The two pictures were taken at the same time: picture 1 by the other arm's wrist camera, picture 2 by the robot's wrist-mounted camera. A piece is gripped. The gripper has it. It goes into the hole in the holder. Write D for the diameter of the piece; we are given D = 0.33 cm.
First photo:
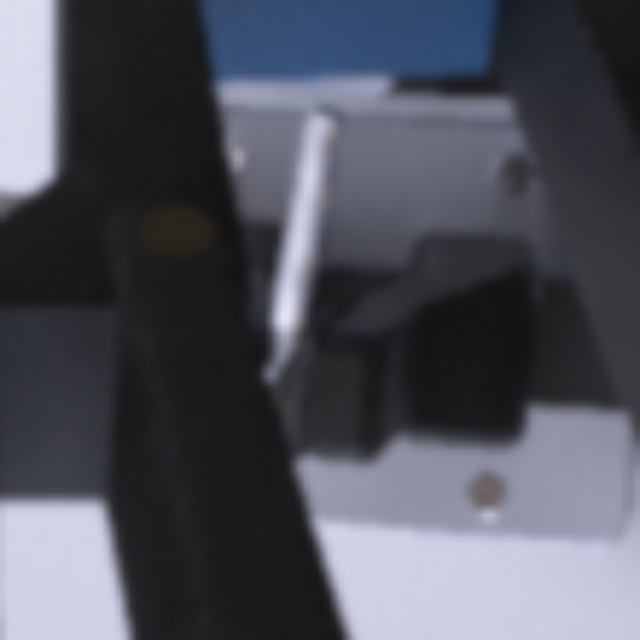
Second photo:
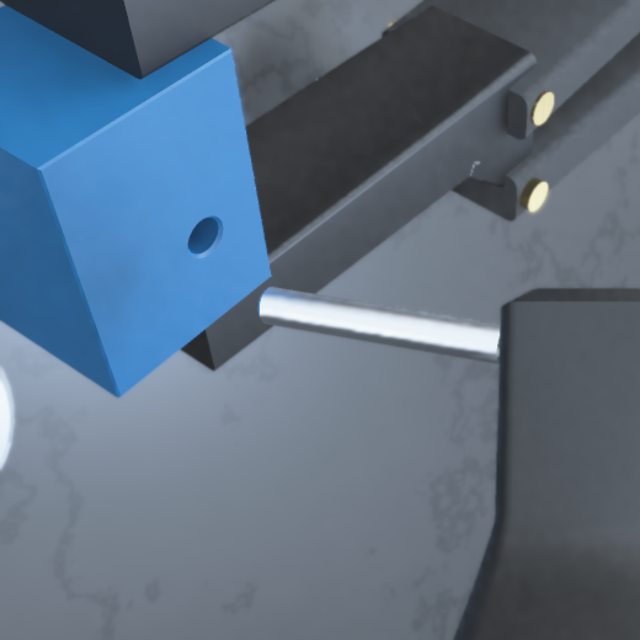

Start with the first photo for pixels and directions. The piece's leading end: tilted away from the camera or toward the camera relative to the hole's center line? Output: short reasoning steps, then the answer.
Leading end at (327, 109)
20 mm back along its center line: (290, 305)
If it were straight, that would be at (307, 272)
The difference has a component of 43.4 px toward the camera
At about 6.69 px/mm, that's 43.4 / 6.69 = 6.5 mm
Its tail end leans asin(6.5 / 20) = 19° that way, so its leading end points away from the camera
So: away
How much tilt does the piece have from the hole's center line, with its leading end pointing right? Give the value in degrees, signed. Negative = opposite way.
3
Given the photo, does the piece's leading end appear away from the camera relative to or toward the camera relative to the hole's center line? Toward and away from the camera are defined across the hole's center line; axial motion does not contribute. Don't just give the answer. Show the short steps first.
The first photo: leading end at (327, 109), hole at (350, 34)
The second photo: leading end at (265, 304), hole at (205, 237)
Let g be the gap along the axis, d the offset away from the first photo's camera, and s the offset to the right in the first photo
s ≈ -1.4 mm
In the first photo it looks 7.1 mm out along the axis: 0.83 g - 0.56 d = 7.1
In the second photo it looks 2.5 mm across the axis (down is positive): 0.94 d + 0.34 s = 2.5
Solving: g = 10.7 mm, d = 3.2 mm
So: away
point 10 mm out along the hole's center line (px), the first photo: (340, 124)
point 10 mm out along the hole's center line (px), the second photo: (287, 284)
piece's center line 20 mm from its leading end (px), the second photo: (482, 341)
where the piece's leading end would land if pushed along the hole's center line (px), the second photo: (177, 252)
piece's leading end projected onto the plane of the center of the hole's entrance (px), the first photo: (337, 14)
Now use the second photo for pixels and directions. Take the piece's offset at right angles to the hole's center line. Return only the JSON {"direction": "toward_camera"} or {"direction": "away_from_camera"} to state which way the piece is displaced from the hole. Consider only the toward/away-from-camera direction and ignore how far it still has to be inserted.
{"direction": "toward_camera"}
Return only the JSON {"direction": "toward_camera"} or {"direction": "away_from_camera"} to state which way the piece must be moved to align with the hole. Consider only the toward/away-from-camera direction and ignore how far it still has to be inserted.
{"direction": "away_from_camera"}
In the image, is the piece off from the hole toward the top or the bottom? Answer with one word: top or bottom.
bottom
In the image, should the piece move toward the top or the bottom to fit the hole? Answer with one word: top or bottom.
top
